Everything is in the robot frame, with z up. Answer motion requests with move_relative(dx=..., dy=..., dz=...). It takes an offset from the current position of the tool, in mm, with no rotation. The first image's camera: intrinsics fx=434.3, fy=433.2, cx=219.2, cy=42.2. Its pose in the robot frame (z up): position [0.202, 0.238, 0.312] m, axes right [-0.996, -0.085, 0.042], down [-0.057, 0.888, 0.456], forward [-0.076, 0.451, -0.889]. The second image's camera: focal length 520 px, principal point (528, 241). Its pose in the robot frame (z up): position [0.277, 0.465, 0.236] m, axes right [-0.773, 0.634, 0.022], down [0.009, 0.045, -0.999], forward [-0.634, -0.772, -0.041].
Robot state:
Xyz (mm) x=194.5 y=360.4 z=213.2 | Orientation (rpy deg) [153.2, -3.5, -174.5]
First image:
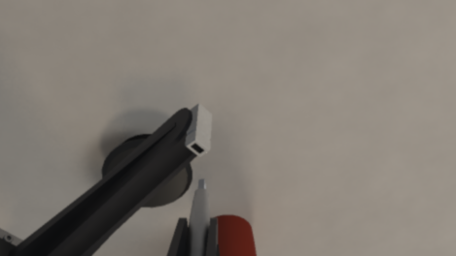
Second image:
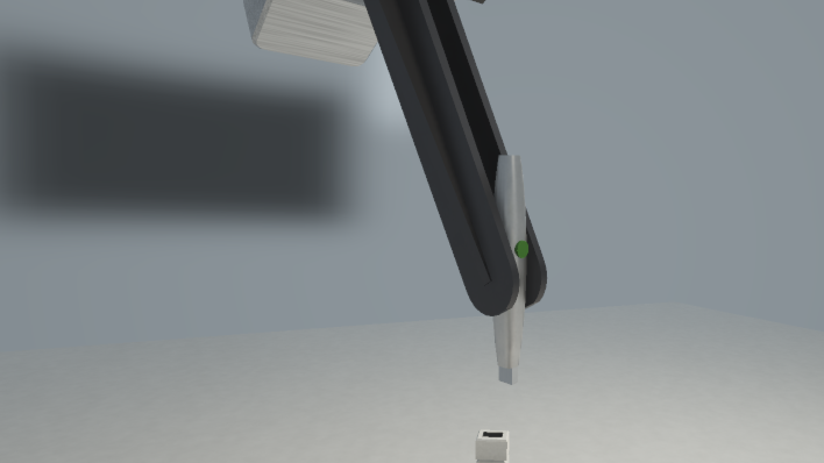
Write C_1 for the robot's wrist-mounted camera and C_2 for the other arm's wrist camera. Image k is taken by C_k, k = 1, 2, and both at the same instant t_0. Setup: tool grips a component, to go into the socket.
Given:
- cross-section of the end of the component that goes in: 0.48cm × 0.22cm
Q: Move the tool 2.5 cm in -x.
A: move_relative(dx=-25.0, dy=0.0, dz=0.0)
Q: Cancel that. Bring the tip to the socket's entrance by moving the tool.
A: move_relative(dx=2.1, dy=-3.6, dz=-14.9)
